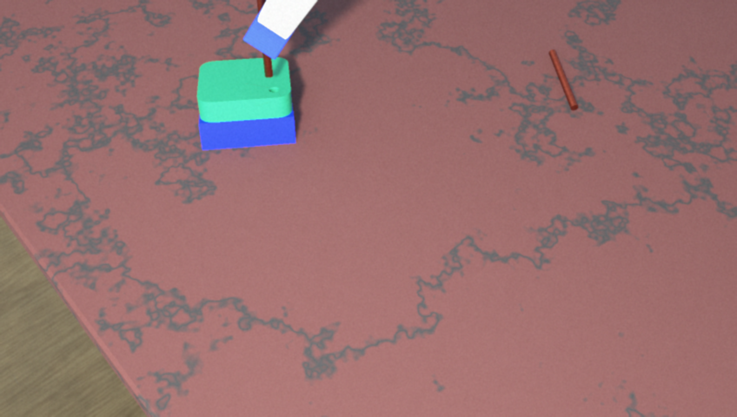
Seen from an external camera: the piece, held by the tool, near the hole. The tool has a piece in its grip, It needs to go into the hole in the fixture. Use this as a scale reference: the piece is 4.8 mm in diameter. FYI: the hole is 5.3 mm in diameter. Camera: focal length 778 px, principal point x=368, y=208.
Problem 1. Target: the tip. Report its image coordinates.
x=269, y=75
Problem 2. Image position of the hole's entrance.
x=274, y=89
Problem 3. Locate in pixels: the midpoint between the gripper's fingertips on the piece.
x=262, y=42
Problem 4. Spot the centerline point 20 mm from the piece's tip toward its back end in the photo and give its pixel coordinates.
x=265, y=43
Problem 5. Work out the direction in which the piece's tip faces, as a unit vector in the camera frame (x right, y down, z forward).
[0.01, 0.79, 0.62]
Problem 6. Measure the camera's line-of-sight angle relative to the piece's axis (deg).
62°
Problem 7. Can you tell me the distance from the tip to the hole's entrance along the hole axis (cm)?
0.65 cm
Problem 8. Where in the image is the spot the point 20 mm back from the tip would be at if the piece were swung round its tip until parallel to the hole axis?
x=265, y=43
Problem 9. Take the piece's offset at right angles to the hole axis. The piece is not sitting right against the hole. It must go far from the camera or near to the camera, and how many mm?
Near to the camera, by 4.9 mm.
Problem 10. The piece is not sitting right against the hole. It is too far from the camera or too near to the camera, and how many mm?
Too far from the camera, by 4.9 mm.
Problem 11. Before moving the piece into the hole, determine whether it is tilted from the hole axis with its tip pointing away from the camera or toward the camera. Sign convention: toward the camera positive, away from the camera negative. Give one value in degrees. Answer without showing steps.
-1
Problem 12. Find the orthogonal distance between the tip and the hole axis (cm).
0.54 cm
